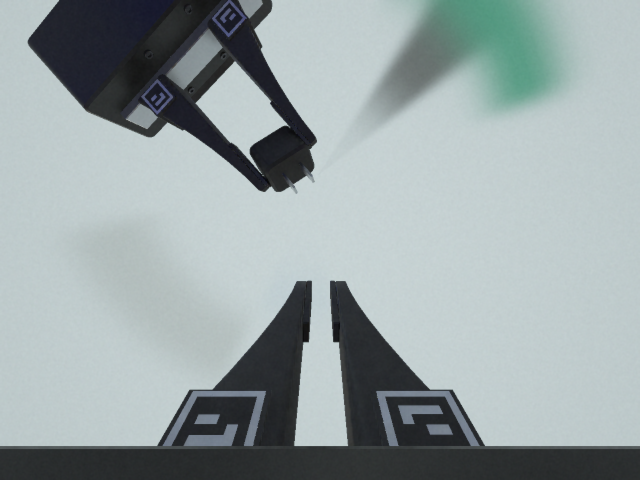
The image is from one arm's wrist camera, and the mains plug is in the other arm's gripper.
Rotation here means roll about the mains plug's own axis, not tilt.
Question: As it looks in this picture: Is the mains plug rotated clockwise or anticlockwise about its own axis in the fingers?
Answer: Clockwise
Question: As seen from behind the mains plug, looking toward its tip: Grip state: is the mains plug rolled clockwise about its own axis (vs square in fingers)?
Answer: No
